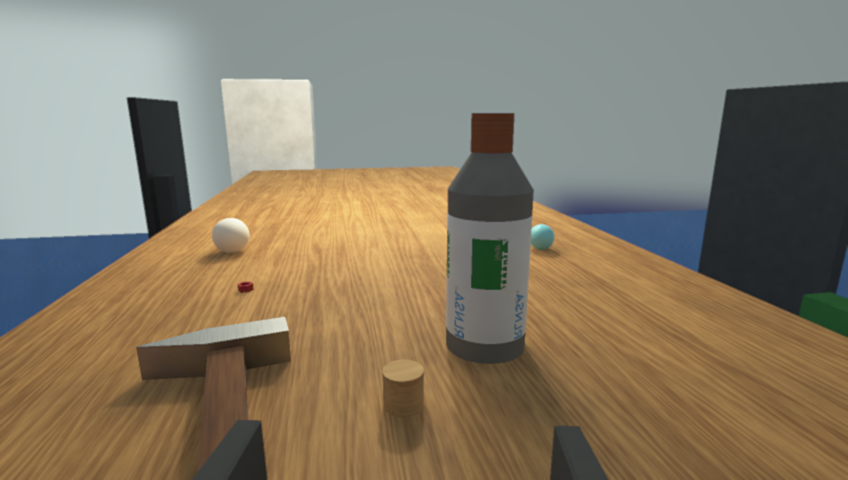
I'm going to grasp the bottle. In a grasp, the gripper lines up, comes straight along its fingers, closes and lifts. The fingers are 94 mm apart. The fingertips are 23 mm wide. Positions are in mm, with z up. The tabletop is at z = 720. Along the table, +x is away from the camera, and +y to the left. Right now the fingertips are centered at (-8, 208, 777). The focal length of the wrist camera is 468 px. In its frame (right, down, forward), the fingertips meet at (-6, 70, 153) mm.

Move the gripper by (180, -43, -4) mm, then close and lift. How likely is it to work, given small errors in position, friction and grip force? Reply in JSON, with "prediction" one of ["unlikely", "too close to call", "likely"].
{"prediction": "likely"}

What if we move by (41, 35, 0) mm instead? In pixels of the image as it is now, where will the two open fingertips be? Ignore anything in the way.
(212, 382) and (439, 385)

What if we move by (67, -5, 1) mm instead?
(322, 348) and (524, 351)

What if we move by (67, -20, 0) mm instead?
(354, 351) and (556, 354)

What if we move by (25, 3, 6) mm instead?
(277, 392) and (526, 396)

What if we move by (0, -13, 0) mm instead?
(302, 450) and (590, 456)
